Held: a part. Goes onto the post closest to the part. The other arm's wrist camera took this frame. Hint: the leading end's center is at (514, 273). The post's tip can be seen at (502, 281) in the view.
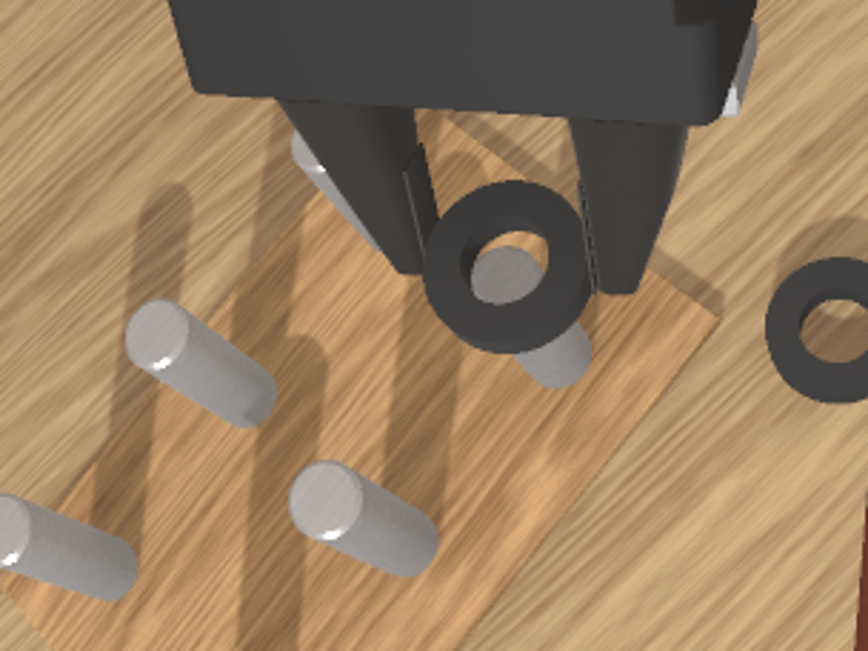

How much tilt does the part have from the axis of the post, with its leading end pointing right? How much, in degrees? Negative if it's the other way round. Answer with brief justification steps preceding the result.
Leading end at (514, 273)
10 mm back along its center line: (498, 252)
If it were straight, that would be at (499, 252)
The difference has a component of 1.2 px left
At about 5.47 px/mm, that's 1.2 / 5.47 = 0.2 mm
Its tail end leans asin(0.2 / 10) = 1° that way, so its leading end points right
So: +1
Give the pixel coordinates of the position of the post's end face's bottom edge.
(498, 315)
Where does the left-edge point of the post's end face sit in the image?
(468, 281)
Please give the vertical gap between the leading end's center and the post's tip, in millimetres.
5.4 mm
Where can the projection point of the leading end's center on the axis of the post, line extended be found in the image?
(494, 271)
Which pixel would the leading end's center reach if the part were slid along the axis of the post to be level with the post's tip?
(522, 284)
